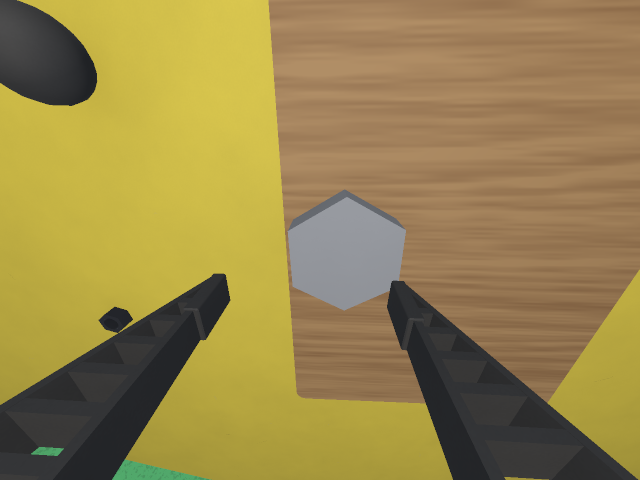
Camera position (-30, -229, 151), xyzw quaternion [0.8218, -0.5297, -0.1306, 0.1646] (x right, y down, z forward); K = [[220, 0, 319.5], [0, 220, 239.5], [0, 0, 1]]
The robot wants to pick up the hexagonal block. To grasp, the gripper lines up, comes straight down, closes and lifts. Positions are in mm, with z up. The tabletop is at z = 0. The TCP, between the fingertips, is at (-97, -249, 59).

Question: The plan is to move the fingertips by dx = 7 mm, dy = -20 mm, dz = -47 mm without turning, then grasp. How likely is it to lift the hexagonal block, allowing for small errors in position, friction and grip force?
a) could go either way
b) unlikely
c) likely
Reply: c

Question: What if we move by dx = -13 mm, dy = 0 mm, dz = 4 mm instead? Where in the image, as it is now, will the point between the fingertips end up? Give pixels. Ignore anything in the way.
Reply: (297, 313)

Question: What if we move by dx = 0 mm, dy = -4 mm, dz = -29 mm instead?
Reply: (317, 264)

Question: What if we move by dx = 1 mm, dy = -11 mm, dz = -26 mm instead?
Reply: (328, 270)
